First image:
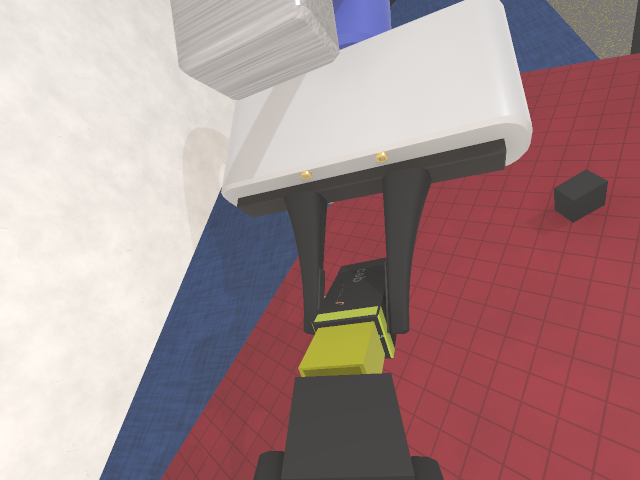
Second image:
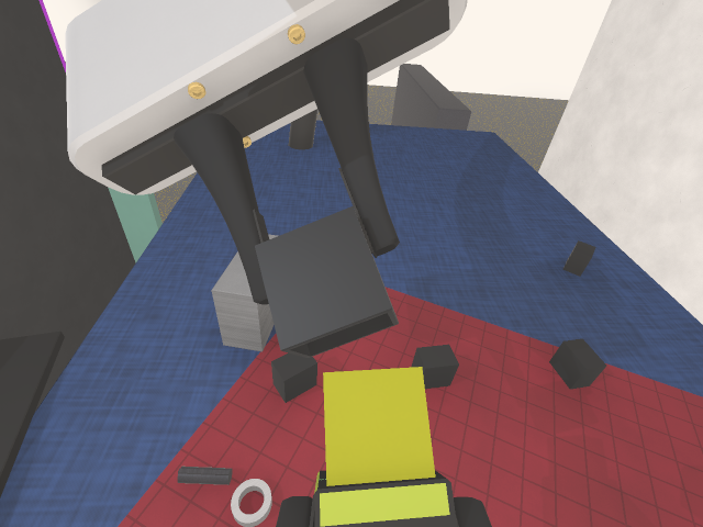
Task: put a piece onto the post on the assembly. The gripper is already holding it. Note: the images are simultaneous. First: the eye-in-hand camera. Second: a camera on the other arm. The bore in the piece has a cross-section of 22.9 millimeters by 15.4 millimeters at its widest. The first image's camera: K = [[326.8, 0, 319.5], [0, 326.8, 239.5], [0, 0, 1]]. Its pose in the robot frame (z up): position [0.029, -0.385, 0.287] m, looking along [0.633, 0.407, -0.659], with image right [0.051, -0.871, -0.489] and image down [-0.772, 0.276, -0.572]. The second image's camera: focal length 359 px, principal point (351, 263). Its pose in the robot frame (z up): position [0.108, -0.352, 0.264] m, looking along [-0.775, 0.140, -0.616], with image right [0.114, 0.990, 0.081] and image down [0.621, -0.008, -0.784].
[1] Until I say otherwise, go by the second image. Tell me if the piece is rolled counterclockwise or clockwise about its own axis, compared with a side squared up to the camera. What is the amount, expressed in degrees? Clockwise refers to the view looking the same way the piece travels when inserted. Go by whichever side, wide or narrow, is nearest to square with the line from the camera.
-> 9° clockwise
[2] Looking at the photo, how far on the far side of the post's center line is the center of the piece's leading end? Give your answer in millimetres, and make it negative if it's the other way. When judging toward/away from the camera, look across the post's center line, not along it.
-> -2.4
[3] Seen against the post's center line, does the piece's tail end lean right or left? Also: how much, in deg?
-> 15° left
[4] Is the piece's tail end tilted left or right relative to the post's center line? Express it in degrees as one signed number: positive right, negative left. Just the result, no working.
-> -15
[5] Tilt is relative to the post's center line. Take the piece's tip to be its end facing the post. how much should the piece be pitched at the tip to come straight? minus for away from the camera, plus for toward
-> -3°
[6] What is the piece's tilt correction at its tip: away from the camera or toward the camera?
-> The tip needs 3° away from the camera.
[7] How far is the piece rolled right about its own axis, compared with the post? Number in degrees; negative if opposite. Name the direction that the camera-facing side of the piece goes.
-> -15
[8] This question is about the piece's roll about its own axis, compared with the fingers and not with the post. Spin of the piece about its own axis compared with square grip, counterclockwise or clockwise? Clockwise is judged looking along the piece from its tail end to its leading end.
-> Counterclockwise
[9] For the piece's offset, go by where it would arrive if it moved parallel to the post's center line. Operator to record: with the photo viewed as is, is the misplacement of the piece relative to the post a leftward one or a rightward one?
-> Leftward
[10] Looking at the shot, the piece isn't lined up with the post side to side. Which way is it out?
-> Left
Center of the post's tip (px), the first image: (336, 384)
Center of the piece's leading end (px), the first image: (344, 399)
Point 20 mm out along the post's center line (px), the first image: (316, 443)
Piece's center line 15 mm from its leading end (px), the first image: (347, 451)
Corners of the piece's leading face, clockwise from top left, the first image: (295, 376), (391, 372), (391, 422), (302, 425)
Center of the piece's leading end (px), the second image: (345, 336)
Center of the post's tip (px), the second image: (369, 371)
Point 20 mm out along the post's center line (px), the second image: (363, 289)
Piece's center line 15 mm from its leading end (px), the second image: (327, 280)
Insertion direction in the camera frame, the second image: [0.06, 0.94, -0.34]
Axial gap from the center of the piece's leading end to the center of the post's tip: 8.1 mm
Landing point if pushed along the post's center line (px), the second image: (347, 372)
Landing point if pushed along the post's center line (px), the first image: (350, 378)
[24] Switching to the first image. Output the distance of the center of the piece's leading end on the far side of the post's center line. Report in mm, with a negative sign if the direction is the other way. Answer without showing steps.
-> -4.5
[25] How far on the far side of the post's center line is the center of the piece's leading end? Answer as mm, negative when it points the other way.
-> -4.5
